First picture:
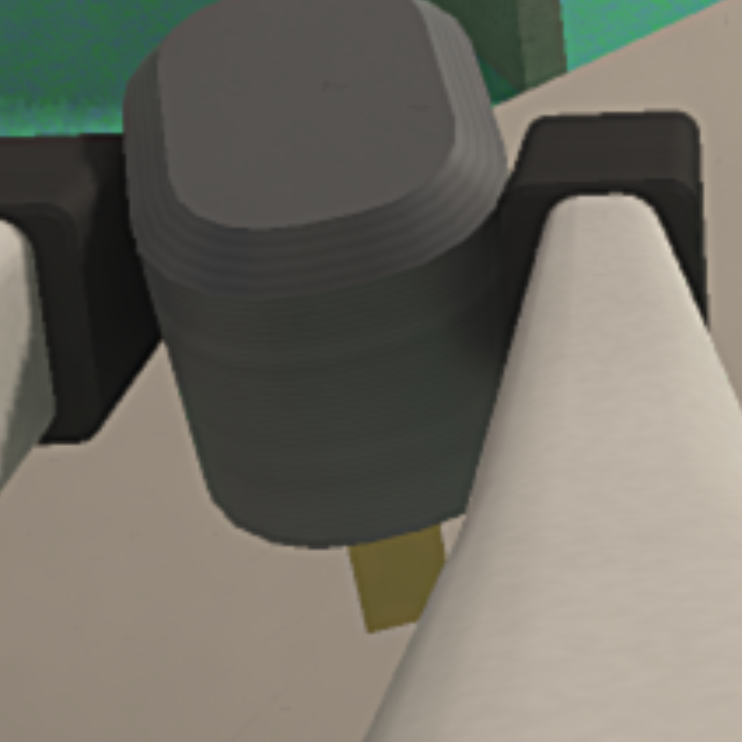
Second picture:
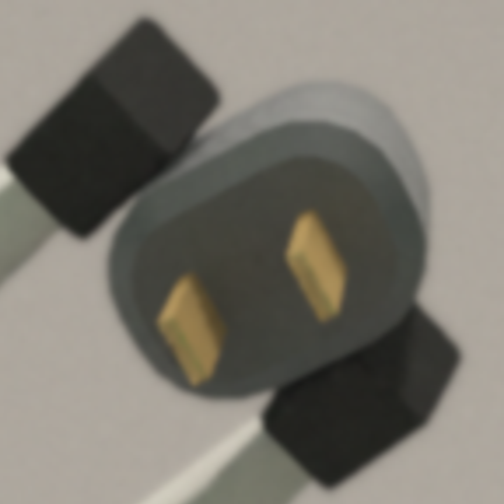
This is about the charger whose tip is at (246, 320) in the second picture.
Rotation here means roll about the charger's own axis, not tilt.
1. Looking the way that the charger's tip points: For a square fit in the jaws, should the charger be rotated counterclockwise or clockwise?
Clockwise

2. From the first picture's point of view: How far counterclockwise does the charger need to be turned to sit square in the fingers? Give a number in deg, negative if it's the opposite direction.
-15

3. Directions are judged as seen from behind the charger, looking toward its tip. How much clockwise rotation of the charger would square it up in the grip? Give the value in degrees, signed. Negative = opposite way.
15

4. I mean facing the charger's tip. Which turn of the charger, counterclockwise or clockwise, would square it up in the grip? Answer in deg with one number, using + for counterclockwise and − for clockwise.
15
